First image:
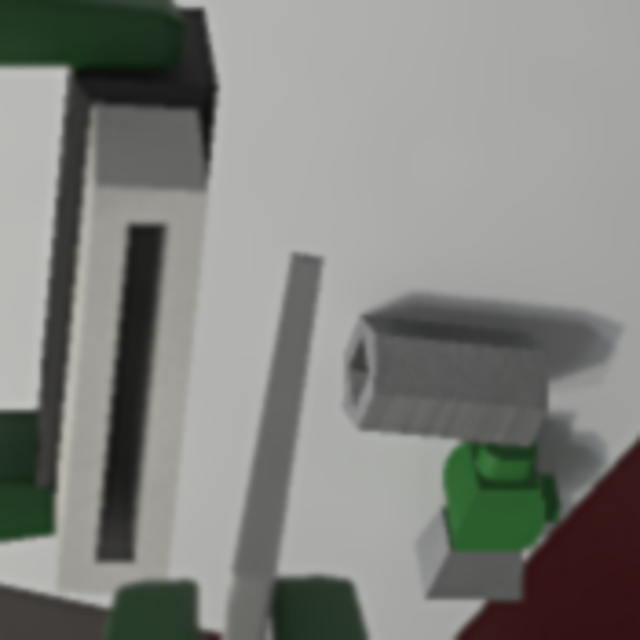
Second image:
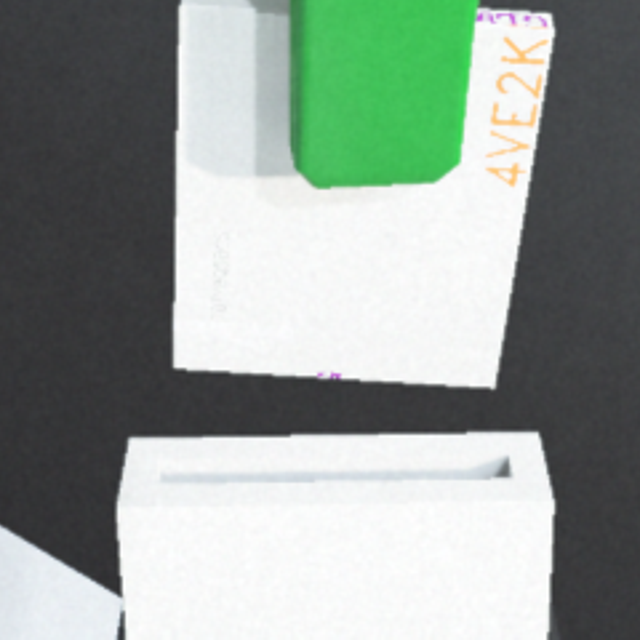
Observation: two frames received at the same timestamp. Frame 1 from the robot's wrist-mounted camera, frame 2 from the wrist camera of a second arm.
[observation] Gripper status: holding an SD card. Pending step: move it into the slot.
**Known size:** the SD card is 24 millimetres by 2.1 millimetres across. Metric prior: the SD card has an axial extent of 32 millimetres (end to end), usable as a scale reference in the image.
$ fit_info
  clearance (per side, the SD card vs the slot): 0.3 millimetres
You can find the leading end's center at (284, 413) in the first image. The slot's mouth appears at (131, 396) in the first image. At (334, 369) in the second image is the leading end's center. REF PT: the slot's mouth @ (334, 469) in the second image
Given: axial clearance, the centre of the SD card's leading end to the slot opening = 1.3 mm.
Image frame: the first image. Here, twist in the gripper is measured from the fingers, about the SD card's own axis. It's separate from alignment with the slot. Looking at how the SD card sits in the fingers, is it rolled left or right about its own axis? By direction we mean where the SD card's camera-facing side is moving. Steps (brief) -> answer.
Across its leading end, its midline runs from (268, 411) to (300, 416)
Square in the fingers, that would run from (268, 412) to (300, 414)
So it's rolled about 7° right
Final answer: Right

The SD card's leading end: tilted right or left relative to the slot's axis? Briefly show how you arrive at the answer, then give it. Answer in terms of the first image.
Leading end at (284, 413)
20 mm back along its center line: (250, 617)
If it were straight, that would be at (319, 599)
The difference has a component of 70.7 px left
At about 17.71 px/mm, that's 70.7 / 17.71 = 4.0 mm
Its back end leans asin(4.0 / 20) = 12° that way, so its leading end points right
Final answer: Right

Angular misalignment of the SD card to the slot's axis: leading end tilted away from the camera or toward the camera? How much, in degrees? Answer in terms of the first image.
2° toward

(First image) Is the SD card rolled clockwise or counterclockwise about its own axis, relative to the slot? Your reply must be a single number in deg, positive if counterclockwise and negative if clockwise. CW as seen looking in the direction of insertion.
-1
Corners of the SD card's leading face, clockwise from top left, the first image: (292, 250), (324, 255), (277, 569), (246, 564)
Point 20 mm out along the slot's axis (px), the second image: (330, 213)
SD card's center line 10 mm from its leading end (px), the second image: (343, 268)
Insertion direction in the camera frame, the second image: [0.01, 0.94, 0.34]
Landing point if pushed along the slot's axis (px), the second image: (334, 383)
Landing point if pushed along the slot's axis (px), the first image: (282, 403)

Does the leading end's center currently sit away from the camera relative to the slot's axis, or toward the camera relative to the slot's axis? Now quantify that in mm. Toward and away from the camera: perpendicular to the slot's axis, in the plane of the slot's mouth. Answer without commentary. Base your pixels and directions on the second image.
10.1 mm away

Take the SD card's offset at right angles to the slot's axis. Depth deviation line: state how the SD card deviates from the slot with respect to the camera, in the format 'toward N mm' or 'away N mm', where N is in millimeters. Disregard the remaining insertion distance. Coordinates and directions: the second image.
away 10.1 mm
